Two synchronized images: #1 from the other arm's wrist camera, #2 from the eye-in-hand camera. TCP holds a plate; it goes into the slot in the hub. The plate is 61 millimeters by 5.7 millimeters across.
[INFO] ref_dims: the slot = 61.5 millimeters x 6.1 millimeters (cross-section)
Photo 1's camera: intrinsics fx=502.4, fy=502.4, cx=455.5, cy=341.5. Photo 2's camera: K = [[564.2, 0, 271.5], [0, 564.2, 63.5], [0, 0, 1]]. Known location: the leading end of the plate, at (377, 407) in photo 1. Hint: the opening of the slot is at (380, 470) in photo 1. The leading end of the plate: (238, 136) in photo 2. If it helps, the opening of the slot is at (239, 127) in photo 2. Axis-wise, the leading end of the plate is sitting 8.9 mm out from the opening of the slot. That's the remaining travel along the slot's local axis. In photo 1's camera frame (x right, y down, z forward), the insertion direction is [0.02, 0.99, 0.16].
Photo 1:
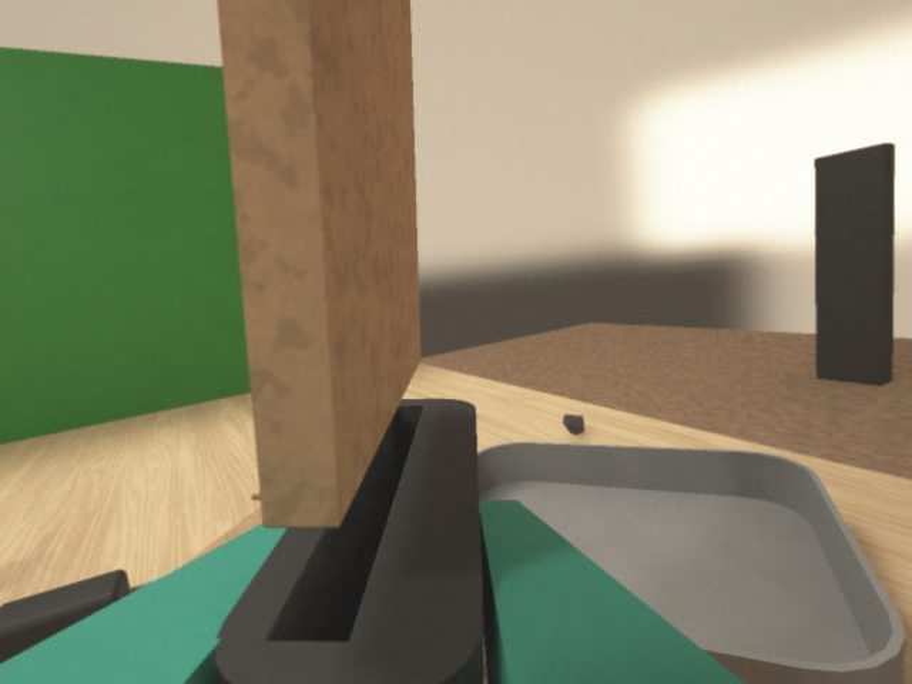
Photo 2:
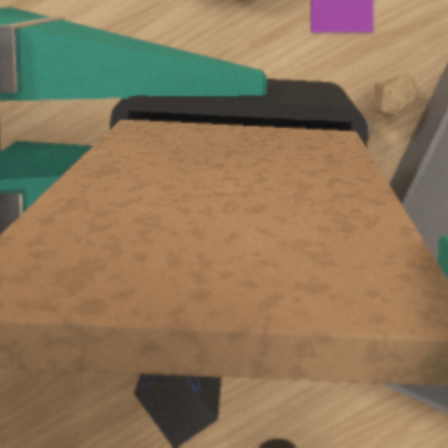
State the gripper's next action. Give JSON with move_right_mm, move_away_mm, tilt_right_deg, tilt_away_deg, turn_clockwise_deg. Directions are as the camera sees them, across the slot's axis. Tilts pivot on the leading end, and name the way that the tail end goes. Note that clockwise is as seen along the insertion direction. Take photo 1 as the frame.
{"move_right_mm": 0.0, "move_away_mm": 0.0, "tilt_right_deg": 0, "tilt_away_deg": 0, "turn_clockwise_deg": 0}
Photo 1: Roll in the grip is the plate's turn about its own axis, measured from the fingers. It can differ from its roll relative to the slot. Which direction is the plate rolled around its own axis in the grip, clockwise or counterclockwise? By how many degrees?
clockwise, 4°
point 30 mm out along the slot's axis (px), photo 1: (371, 245)
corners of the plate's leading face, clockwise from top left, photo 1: (391, 361), (421, 360), (339, 529), (262, 529)
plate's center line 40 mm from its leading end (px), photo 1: (363, 85)
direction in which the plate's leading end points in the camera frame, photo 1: [0.02, 0.99, 0.16]
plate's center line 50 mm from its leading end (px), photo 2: (225, 213)
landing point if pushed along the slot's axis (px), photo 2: (240, 127)
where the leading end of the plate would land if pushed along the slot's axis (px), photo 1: (380, 470)
